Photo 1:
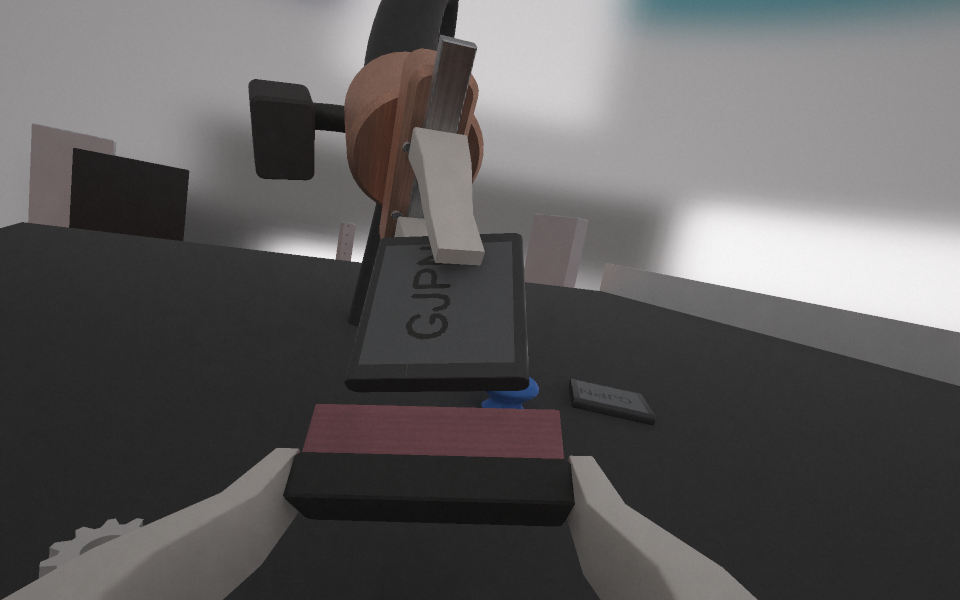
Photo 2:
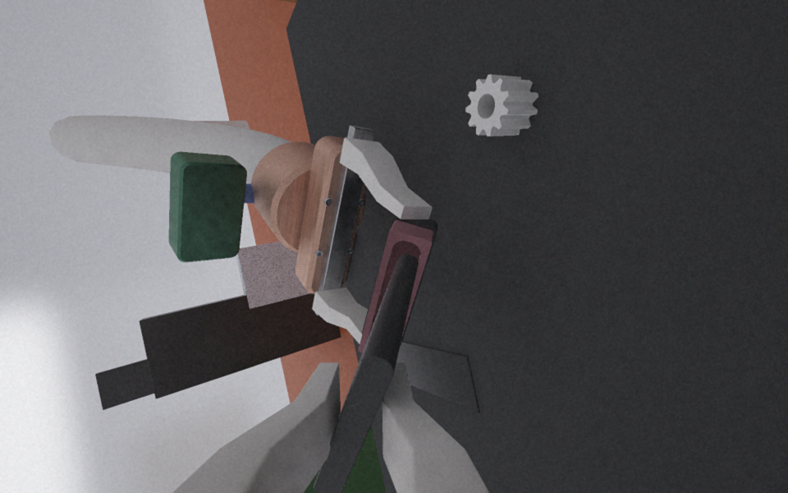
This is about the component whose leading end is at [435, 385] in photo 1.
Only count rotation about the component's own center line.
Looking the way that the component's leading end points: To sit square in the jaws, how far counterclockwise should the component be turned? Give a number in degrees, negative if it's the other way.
20
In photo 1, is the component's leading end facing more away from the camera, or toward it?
toward
